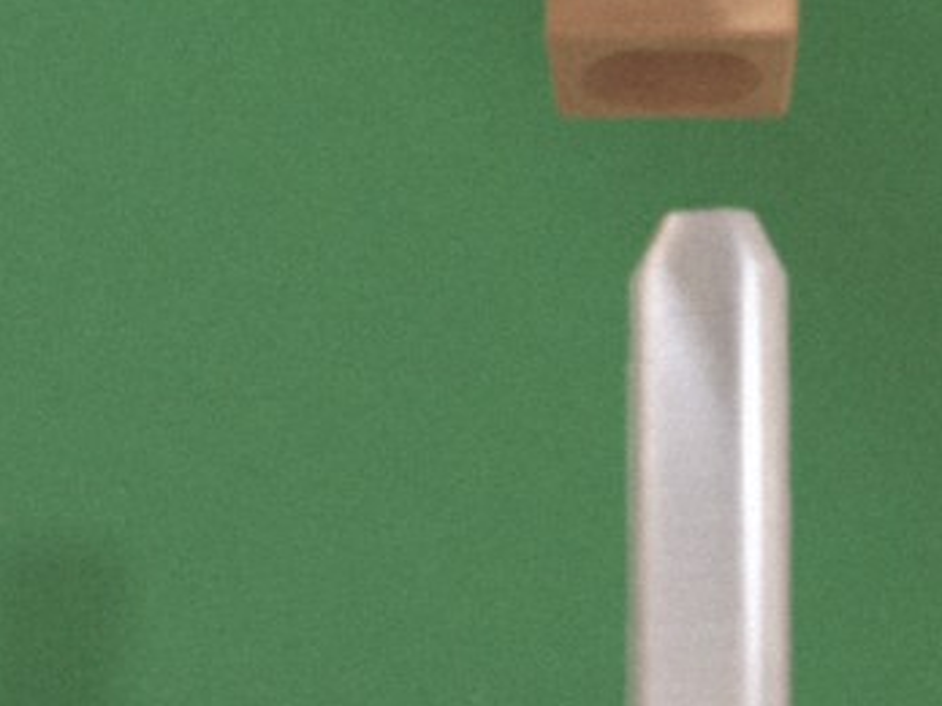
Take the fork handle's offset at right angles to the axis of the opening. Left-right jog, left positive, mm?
2 mm
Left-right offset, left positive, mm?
-2 mm
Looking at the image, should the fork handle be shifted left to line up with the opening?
Yes
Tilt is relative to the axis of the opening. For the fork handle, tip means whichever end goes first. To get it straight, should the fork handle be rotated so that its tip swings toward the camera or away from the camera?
Away from the camera
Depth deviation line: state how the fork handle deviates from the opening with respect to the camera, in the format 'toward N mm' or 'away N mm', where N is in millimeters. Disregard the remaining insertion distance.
toward 1 mm
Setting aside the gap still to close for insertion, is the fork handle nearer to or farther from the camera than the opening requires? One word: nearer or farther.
nearer
